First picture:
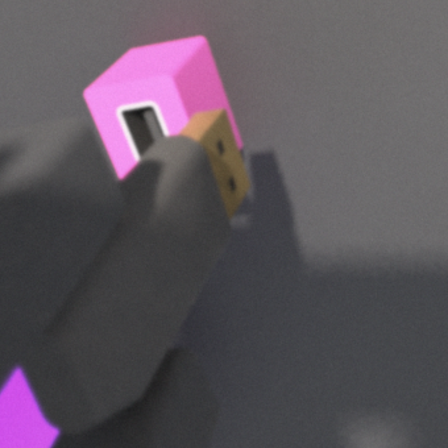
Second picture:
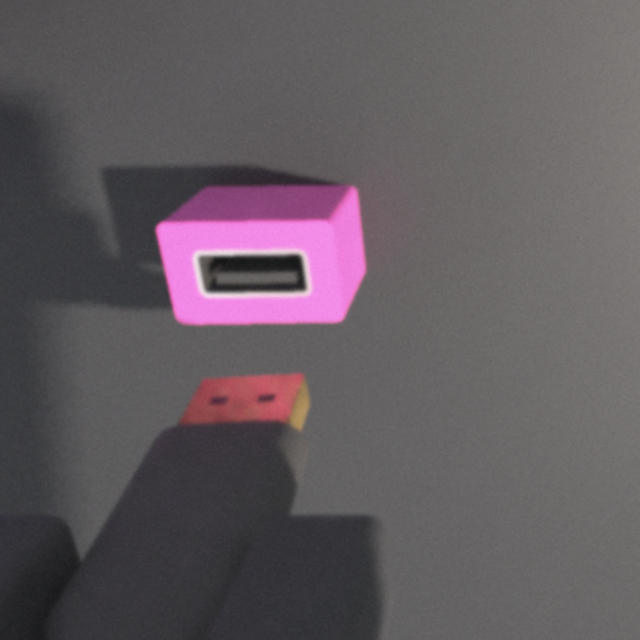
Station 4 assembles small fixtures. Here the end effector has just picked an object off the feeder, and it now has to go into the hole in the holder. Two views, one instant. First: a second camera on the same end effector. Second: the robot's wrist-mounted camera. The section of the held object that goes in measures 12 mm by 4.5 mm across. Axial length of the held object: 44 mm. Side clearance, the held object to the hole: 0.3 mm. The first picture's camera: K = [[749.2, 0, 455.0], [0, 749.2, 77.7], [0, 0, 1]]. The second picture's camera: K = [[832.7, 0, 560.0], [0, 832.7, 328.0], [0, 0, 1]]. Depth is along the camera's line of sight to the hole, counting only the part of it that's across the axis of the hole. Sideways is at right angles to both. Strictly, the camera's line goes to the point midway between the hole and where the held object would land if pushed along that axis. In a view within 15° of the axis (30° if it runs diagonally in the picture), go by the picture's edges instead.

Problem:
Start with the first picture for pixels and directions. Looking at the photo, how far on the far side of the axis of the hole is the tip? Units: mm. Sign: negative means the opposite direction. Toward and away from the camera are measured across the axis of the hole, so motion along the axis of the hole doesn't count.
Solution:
-10
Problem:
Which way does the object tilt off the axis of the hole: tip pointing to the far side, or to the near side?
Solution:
Far side
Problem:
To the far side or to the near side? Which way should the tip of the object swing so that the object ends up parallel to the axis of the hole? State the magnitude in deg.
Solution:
3 degrees to the near side
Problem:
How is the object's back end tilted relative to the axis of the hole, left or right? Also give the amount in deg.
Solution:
3 degrees left
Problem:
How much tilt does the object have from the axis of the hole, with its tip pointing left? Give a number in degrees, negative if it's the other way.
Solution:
-3
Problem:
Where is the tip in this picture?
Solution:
(223, 150)
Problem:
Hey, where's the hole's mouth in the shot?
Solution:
(151, 145)
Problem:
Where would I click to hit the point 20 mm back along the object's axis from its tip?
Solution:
(168, 226)
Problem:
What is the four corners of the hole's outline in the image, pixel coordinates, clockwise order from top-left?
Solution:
(119, 110), (153, 104), (182, 179), (150, 185)
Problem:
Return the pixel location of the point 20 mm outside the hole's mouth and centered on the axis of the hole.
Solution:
(89, 224)
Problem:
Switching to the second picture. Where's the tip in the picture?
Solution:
(257, 391)
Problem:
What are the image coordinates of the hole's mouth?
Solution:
(253, 273)
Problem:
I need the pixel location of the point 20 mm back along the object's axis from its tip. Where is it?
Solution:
(212, 492)
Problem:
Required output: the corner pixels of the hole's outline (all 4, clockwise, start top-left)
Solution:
(196, 254), (302, 253), (308, 292), (204, 293)
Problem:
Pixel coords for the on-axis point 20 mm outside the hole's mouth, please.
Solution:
(194, 348)
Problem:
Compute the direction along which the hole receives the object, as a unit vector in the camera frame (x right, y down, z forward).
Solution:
[-0.04, -0.43, 0.90]
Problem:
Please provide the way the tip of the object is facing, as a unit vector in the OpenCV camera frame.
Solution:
[-0.11, -0.43, 0.90]
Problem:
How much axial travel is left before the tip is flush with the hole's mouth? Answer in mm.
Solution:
6 mm
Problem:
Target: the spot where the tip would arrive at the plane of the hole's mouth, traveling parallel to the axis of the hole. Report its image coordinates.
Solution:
(271, 367)
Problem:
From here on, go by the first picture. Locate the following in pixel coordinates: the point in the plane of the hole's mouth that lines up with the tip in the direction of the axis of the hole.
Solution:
(236, 129)
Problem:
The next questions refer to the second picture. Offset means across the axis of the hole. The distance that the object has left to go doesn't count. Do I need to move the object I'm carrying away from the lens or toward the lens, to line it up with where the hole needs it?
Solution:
I need to move it toward the lens.
